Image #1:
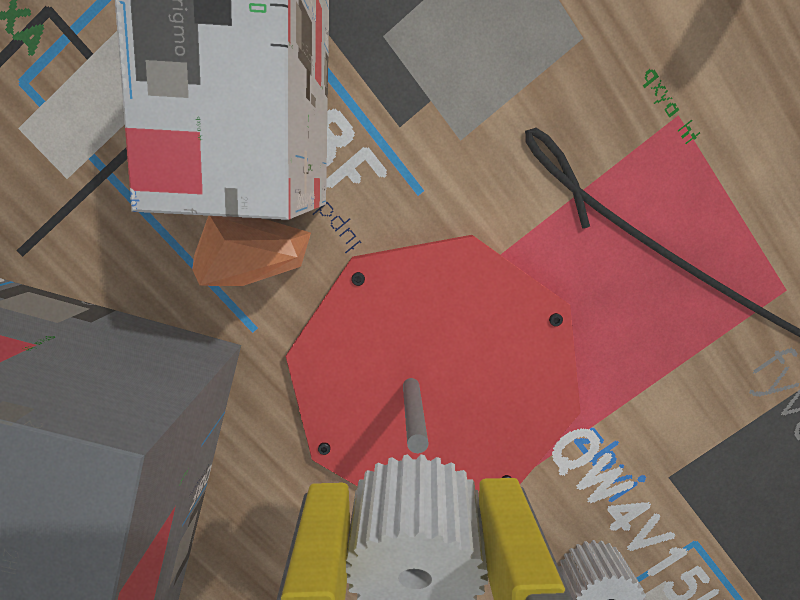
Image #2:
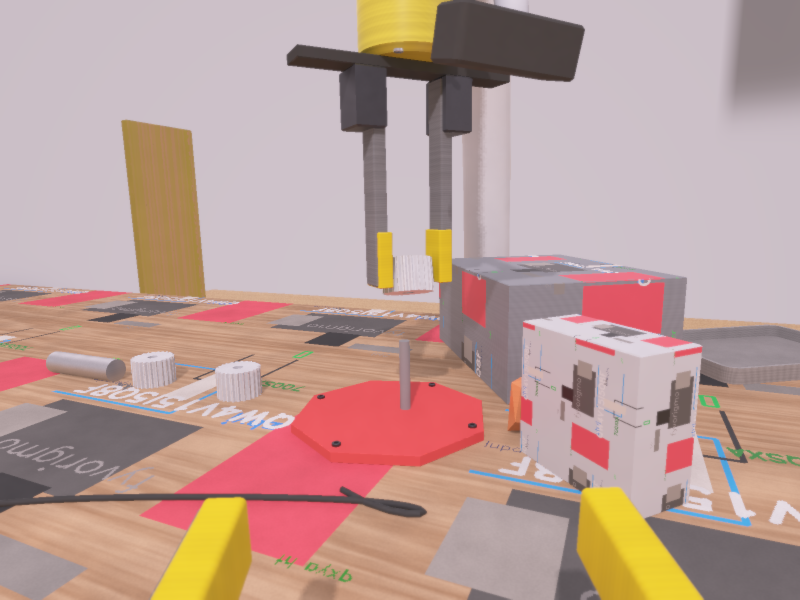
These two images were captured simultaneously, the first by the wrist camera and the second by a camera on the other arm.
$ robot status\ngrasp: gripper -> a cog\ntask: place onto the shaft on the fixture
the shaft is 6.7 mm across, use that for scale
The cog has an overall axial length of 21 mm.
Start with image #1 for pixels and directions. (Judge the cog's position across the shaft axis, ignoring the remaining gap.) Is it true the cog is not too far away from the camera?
Yes

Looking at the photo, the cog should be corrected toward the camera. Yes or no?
No

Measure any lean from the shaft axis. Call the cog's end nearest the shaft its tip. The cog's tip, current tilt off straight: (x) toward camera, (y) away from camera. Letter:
x

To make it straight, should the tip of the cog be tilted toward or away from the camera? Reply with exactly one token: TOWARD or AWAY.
AWAY

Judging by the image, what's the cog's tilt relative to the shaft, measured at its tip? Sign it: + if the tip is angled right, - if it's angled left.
6°

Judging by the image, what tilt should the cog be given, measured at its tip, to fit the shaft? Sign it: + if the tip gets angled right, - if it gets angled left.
-6°

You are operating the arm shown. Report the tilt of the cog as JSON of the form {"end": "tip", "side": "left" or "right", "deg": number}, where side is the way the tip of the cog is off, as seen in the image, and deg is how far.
{"end": "tip", "side": "right", "deg": 6}

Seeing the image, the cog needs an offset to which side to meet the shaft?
The right

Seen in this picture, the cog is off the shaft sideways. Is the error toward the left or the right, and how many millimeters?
Toward the left, 2 mm

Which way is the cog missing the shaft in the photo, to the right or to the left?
It's missing it to the left.
